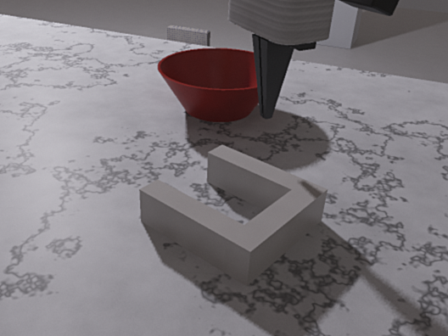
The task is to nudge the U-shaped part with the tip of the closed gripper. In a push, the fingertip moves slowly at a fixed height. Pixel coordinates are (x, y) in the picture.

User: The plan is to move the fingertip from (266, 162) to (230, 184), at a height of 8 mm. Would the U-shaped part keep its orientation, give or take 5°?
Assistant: No.
